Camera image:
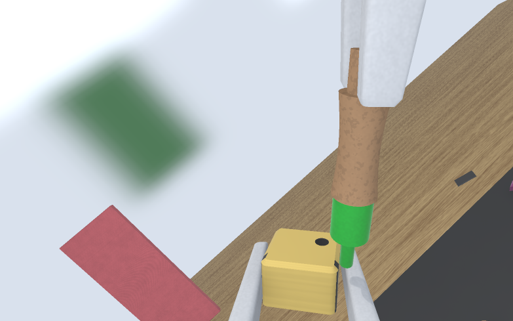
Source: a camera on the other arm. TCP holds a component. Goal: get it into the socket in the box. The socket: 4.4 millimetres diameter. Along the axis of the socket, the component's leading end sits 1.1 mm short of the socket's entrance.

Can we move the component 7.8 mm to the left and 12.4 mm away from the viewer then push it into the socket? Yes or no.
No. Tilt the component's rear end 2 degrees to the left and 8 degrees away from the viewer, pivoting on its tip. Then make that move, and push it straight in.
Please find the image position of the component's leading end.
(346, 263)
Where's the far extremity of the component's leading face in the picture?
(346, 258)
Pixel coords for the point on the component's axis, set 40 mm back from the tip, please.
(360, 136)
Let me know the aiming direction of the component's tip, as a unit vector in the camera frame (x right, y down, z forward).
[-0.04, 0.92, 0.39]
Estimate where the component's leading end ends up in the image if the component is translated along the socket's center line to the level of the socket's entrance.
(345, 266)
